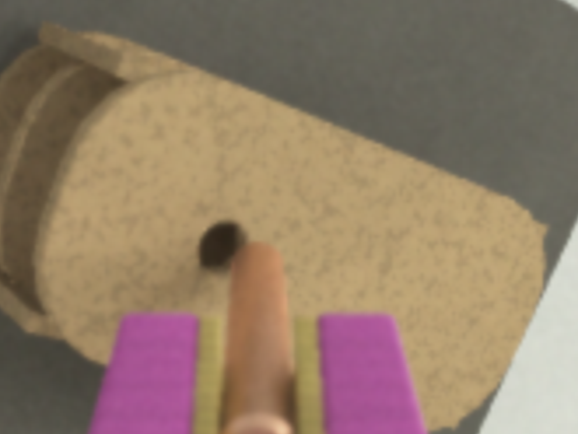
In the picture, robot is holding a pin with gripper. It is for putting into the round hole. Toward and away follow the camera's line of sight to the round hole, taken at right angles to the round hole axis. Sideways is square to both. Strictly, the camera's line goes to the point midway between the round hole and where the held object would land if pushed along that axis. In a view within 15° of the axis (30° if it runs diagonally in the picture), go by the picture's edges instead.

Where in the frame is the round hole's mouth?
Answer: (223, 248)
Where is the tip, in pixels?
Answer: (257, 265)
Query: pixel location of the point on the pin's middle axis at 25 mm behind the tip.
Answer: (257, 313)
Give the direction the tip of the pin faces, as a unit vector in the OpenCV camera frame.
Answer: [0.00, -0.37, 0.93]
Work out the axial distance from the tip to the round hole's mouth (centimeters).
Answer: 0.4
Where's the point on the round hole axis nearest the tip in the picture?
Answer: (238, 258)
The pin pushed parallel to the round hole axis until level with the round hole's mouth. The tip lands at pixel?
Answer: (242, 256)
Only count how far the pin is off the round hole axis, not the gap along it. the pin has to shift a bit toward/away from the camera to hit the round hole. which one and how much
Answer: toward, 4 mm
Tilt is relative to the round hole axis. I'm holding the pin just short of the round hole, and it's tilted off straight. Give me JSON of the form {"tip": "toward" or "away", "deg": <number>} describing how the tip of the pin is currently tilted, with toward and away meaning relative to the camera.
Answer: {"tip": "away", "deg": 29}
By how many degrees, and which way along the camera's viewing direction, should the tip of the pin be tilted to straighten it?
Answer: 29° toward the camera
